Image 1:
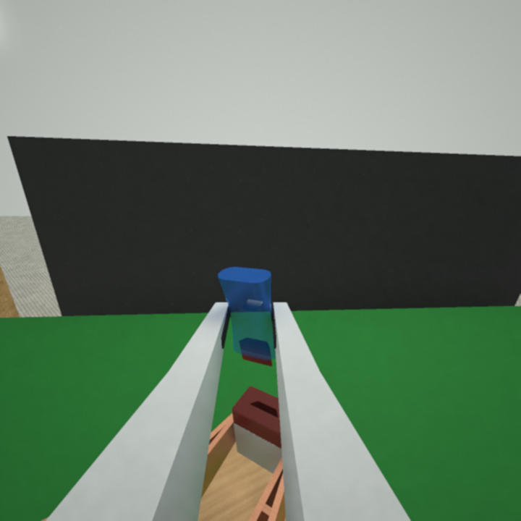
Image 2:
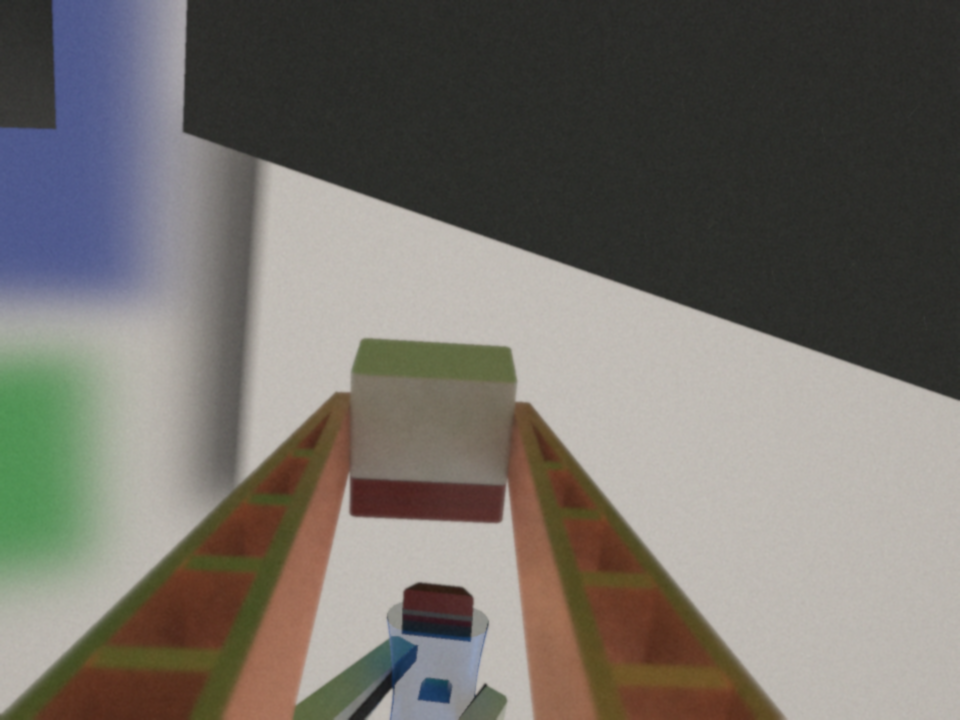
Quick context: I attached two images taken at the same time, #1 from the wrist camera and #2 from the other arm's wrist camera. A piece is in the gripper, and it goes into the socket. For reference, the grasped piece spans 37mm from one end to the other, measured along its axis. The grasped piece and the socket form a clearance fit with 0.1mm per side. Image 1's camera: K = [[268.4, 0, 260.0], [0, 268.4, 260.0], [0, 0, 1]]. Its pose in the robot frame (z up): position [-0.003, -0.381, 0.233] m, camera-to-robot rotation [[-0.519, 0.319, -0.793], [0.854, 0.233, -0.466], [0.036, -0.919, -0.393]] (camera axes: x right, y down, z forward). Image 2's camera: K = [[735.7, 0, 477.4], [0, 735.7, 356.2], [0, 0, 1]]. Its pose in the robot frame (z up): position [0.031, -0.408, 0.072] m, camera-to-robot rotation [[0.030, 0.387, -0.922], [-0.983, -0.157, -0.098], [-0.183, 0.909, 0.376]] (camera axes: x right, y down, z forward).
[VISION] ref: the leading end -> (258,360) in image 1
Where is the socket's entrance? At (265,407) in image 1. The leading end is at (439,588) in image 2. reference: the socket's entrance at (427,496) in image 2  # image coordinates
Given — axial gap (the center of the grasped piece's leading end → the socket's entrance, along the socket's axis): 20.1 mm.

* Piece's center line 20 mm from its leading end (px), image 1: (251,317)
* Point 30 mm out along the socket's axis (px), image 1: (260,344)
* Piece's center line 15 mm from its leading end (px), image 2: (435,661)
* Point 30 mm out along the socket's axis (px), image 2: (419,640)
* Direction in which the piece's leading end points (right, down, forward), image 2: [0.06, -0.96, -0.28]
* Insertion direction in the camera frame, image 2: [0.08, -0.92, -0.39]
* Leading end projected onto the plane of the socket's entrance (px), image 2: (446,490)
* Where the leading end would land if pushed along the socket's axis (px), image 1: (261,400)
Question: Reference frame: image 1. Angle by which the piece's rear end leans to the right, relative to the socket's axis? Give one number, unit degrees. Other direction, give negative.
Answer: -4
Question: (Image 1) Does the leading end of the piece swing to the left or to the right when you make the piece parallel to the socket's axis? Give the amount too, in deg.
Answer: 4° left
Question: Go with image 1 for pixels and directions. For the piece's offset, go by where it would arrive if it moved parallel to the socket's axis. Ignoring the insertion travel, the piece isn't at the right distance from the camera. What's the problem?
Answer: It's too far from the camera.
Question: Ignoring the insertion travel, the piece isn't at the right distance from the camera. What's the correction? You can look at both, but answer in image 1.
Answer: Bring it closer to the camera.
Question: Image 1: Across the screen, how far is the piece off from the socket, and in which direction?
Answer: 1.3 mm to the left
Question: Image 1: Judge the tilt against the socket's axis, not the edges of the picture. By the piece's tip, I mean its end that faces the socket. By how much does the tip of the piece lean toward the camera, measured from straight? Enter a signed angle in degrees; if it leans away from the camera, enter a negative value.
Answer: -5°
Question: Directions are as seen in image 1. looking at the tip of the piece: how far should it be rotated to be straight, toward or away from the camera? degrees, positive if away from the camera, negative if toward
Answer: -5°
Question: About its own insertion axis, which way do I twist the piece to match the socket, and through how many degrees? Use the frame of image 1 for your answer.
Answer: Clockwise, through 7 degrees.
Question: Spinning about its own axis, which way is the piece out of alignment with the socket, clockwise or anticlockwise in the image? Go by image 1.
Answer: It's out anticlockwise.
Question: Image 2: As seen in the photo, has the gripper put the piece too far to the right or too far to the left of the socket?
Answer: It has put it too far to the right.
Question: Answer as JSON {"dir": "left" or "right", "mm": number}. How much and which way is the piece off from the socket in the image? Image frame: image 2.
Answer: {"dir": "right", "mm": 3.0}
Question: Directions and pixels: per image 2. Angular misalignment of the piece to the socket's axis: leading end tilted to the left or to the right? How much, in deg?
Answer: 1° left
